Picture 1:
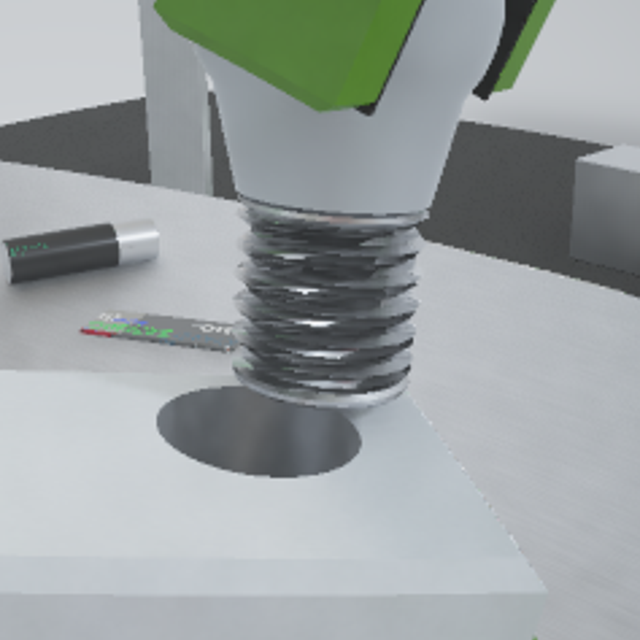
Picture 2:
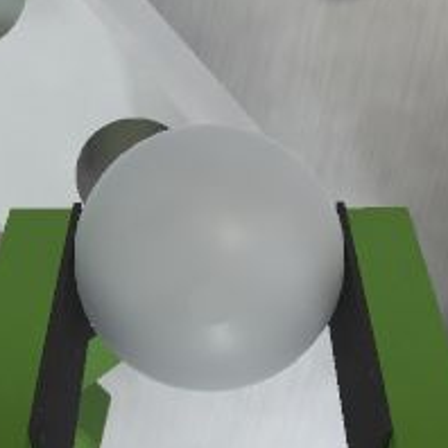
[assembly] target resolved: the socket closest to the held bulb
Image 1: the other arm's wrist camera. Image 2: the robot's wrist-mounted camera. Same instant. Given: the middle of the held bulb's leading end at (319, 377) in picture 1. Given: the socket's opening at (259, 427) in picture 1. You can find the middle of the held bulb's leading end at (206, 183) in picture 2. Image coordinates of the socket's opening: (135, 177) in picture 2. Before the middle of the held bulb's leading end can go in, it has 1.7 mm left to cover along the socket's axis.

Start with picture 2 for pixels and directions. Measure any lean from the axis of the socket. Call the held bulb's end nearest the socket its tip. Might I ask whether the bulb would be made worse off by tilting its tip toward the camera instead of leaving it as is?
No
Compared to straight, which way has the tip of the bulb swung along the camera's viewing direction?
Away from the camera
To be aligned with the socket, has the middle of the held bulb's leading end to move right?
no
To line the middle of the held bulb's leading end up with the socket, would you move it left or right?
left
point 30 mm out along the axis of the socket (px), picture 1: (294, 67)
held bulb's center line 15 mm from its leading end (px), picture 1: (332, 216)
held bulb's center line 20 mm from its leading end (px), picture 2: (207, 220)
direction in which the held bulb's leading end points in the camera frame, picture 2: [-0.04, -0.14, 0.99]
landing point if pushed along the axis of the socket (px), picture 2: (206, 180)
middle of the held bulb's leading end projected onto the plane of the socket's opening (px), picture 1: (317, 394)
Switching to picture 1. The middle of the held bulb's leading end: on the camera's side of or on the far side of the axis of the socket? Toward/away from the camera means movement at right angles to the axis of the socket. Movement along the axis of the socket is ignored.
far side
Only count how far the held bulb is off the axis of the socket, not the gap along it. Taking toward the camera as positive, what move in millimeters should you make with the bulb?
8.9 mm
